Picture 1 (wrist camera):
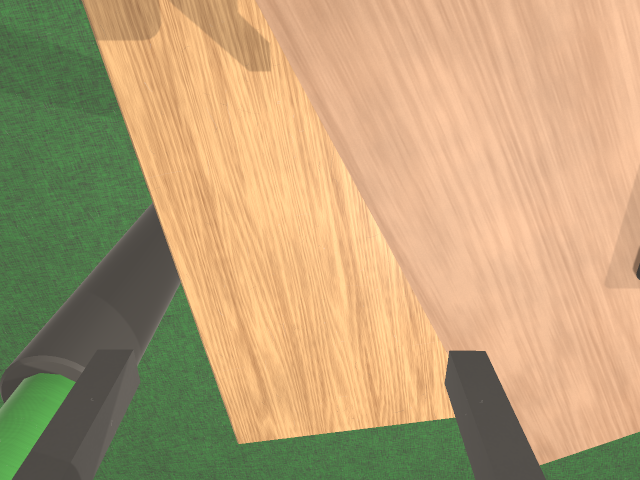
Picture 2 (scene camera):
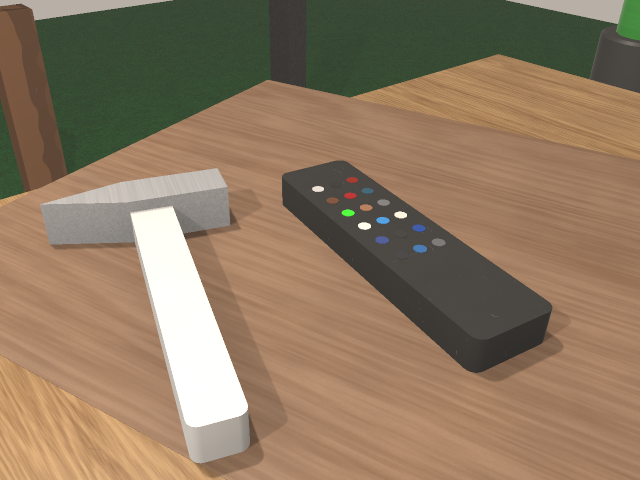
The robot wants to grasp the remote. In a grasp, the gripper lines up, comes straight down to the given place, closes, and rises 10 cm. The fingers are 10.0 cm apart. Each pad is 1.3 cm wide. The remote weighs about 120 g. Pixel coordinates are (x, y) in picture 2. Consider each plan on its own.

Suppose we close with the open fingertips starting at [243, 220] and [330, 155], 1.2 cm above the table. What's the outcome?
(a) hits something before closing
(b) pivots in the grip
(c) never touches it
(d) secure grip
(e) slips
e

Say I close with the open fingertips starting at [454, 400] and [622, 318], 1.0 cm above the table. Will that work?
No

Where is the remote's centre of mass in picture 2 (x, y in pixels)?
[394, 245]

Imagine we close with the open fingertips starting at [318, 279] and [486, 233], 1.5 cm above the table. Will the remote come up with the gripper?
Yes.

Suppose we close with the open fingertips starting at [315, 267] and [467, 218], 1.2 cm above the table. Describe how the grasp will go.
It's held firmly, and lifts cleanly.

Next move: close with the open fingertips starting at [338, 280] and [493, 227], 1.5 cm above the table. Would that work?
Yes

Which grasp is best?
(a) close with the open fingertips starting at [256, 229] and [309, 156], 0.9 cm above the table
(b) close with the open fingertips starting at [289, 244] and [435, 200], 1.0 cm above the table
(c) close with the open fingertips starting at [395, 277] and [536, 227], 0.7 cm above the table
(b)

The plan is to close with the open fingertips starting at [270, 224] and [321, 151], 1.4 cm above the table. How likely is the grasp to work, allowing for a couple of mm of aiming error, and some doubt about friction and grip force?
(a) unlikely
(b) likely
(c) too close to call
a

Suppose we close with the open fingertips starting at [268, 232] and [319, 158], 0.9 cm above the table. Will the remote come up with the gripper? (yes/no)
no

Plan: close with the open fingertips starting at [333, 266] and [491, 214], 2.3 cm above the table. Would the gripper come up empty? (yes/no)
yes

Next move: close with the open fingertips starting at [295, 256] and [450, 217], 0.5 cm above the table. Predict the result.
It's held firmly, and lifts cleanly.

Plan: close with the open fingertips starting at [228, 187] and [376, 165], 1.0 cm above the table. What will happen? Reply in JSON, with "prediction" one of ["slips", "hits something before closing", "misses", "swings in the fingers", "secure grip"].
{"prediction": "hits something before closing"}

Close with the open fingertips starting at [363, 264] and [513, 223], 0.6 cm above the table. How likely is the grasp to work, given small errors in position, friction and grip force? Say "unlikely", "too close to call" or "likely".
too close to call
